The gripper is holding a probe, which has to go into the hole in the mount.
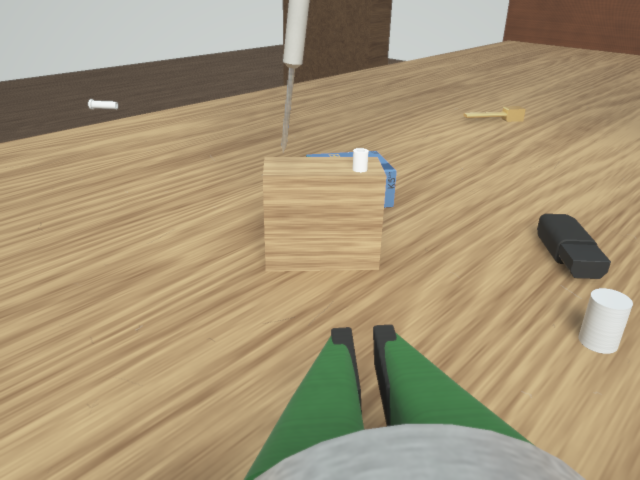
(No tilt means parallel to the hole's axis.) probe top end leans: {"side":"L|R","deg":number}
{"side":"R","deg":6}
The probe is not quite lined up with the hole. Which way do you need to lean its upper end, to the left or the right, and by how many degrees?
To the left, 6°
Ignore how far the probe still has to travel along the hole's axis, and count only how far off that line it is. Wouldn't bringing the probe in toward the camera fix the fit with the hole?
No
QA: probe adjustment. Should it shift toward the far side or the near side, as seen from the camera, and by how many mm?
Far side, 11 mm
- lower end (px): [283, 153]
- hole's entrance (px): [360, 150]
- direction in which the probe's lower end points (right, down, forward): [-0.13, 0.87, 0.47]
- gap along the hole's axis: 0.2 cm
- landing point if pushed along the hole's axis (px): [283, 156]
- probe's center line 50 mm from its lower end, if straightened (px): [281, 37]
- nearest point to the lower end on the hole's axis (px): [361, 147]
